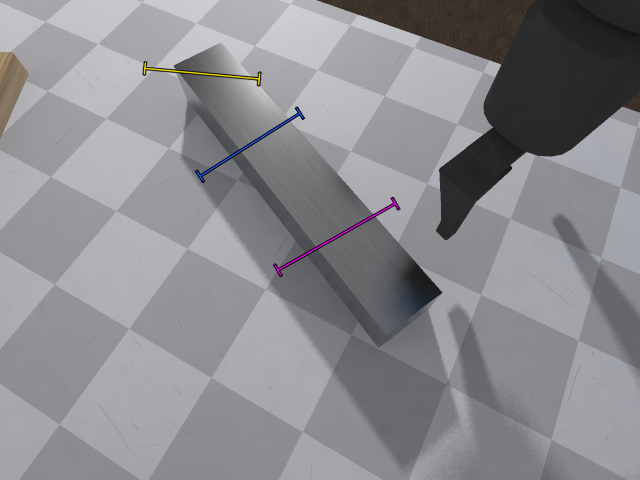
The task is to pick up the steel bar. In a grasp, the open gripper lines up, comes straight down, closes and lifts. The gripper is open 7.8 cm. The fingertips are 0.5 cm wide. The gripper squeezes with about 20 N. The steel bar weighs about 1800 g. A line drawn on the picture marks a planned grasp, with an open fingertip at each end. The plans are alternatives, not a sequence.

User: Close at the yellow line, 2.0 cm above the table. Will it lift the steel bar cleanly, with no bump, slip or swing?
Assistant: No.

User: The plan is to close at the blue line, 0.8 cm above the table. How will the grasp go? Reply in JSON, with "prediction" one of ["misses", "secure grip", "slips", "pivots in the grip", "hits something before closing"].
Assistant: {"prediction": "pivots in the grip"}
